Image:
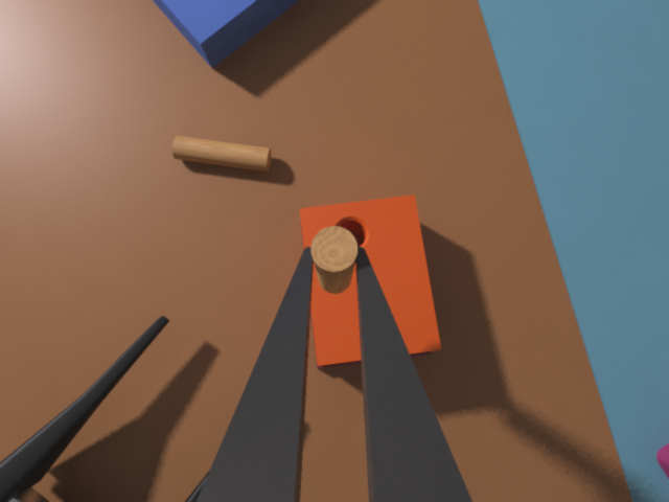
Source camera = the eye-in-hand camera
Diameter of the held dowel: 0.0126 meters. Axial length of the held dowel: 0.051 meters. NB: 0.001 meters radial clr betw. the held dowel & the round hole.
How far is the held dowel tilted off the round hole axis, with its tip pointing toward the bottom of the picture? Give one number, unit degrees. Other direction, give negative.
-1
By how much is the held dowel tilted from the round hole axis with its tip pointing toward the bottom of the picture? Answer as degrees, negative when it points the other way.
-1
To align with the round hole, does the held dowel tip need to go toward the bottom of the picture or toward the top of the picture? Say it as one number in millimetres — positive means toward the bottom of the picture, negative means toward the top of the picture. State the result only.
-28.4
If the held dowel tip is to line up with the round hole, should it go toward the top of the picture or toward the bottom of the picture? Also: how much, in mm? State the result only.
up, 28.4 mm
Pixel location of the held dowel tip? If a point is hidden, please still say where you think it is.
(334, 277)
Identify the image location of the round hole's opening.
(351, 233)
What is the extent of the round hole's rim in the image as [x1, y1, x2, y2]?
[335, 219, 366, 248]
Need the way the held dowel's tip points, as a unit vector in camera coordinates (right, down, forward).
[0.00, 0.20, 0.98]
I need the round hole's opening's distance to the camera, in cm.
22.5 cm
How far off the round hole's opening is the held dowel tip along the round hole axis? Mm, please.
Hard to tell when looking along the axis: probably 30 to 53 mm. A look from the side would help.
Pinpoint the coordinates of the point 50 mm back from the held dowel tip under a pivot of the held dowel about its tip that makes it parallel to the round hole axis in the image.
(335, 247)
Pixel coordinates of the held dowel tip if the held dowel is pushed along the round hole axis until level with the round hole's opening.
(334, 292)
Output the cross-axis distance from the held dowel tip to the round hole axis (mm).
29.5 mm
